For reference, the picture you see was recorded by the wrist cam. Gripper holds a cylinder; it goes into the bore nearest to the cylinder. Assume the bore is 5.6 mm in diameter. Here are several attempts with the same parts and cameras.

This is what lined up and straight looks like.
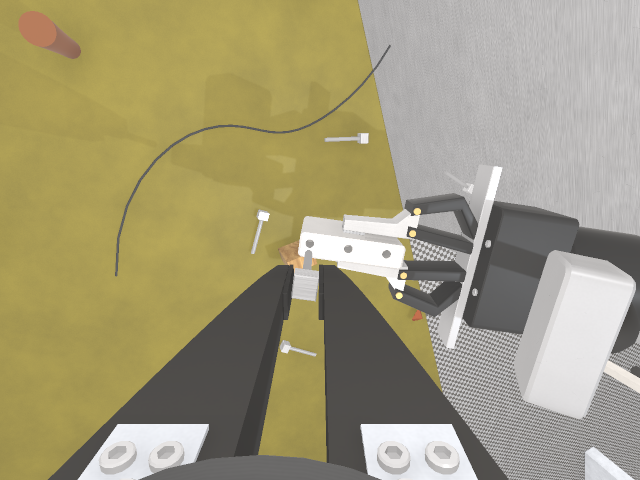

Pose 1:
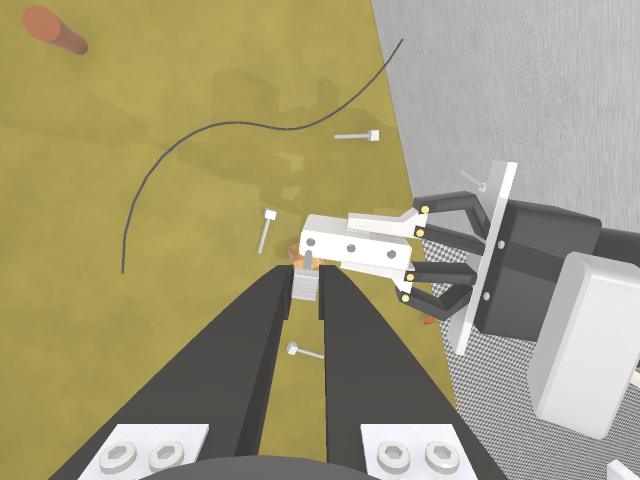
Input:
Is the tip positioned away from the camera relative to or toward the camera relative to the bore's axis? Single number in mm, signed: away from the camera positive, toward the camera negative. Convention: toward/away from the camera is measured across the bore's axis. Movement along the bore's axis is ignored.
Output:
3.5
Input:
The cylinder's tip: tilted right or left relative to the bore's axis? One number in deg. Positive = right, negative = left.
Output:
-3
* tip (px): [308, 253]
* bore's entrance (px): [310, 242]
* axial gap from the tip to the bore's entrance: 12.2 mm

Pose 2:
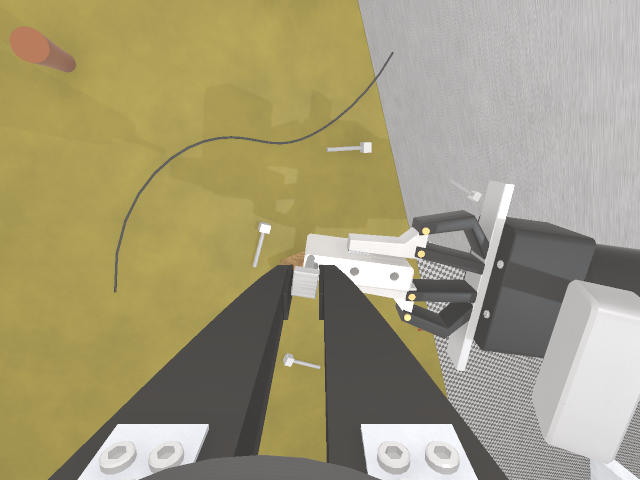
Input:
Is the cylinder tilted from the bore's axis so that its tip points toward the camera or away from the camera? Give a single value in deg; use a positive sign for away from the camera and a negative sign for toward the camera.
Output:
5
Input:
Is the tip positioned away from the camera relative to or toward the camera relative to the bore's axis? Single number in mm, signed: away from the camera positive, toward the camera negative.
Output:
-8.0
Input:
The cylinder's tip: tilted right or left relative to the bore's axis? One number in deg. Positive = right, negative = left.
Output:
2
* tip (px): [311, 258]
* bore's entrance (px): [314, 266]
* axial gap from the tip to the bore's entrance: 9.2 mm

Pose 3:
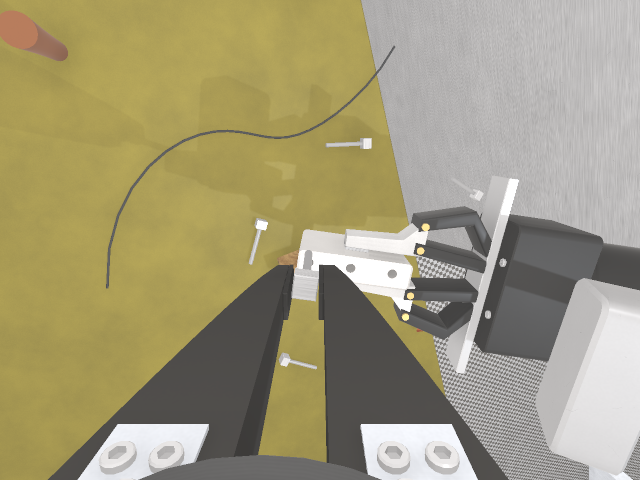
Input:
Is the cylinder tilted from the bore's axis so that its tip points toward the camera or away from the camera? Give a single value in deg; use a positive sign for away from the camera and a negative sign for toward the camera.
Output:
0
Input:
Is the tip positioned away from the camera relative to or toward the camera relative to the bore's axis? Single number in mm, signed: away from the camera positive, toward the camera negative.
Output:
-5.8
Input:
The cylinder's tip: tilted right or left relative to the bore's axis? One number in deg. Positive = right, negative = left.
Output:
0
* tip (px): [308, 253]
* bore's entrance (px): [308, 262]
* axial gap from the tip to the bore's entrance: 1.2 mm

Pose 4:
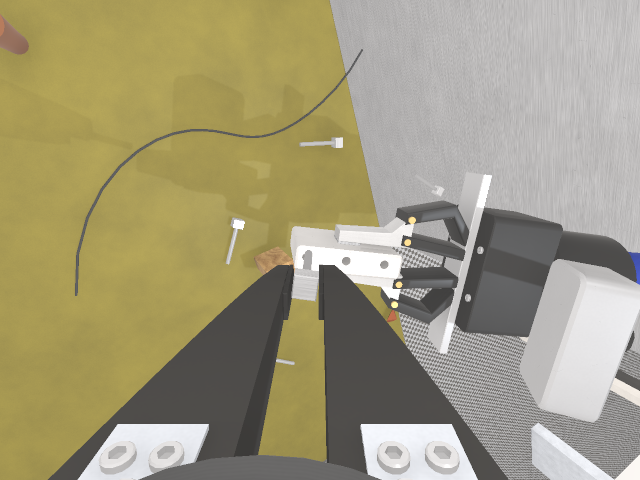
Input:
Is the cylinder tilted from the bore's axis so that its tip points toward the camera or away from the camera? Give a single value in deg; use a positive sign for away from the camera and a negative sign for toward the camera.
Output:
2
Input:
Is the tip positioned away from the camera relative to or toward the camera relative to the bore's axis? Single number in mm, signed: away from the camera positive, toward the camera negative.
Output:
-5.3
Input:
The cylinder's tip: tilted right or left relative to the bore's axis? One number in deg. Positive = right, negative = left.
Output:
7
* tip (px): [308, 253]
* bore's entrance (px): [306, 257]
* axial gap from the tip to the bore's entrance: 10.6 mm

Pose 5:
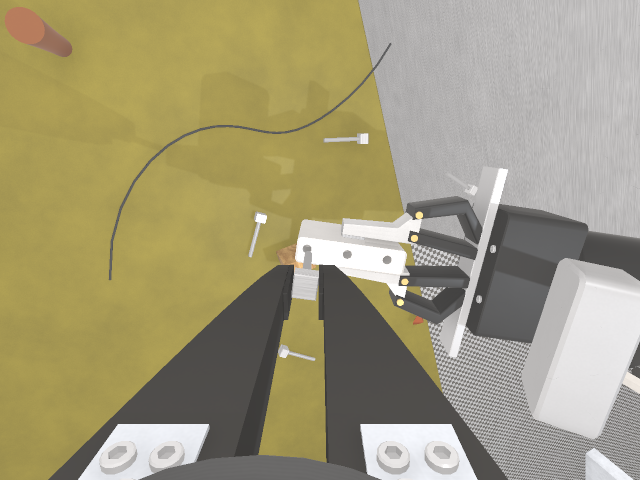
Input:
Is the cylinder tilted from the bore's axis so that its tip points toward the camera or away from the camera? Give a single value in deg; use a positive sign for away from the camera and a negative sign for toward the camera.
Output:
1
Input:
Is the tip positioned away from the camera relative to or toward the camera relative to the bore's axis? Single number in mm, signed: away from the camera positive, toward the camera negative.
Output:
-0.2
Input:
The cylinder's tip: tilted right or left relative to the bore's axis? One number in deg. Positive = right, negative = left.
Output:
0
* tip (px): [308, 254]
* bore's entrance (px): [307, 248]
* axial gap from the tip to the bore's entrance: 11.9 mm

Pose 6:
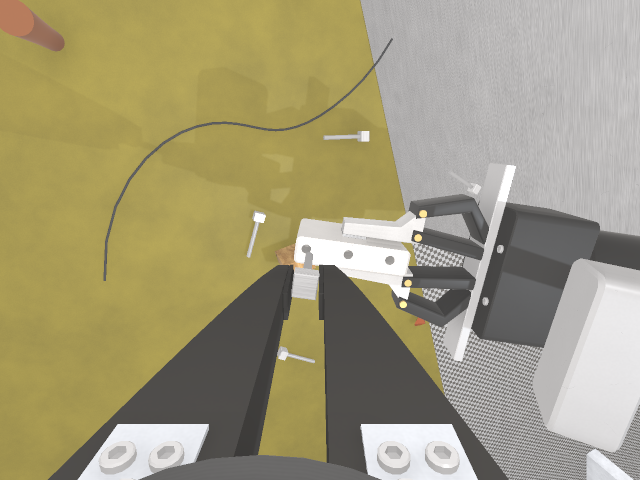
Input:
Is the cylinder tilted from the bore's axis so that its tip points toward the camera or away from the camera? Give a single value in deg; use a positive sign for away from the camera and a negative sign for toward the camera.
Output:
2
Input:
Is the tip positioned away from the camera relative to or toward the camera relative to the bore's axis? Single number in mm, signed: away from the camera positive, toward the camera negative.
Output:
2.9
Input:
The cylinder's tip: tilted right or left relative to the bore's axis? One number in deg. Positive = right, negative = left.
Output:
1
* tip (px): [309, 255]
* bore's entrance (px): [306, 248]
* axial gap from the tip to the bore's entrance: 3.1 mm

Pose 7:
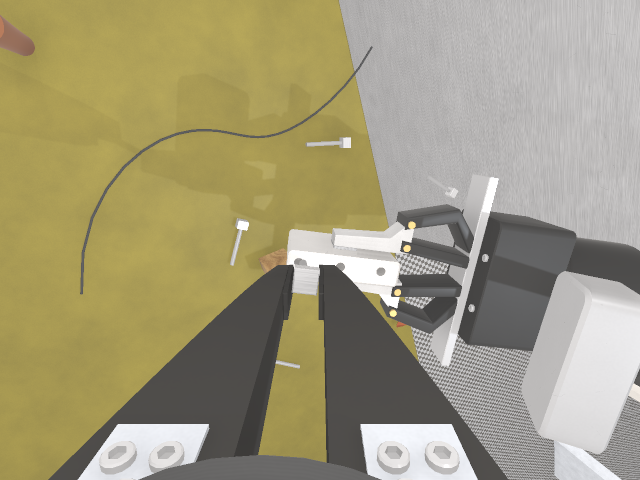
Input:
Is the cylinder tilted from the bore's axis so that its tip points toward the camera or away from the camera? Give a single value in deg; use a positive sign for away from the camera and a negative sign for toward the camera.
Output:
10
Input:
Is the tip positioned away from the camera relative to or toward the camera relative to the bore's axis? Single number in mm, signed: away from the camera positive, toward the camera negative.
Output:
-0.1
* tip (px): [303, 263]
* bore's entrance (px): [298, 262]
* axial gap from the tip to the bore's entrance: 2.4 mm
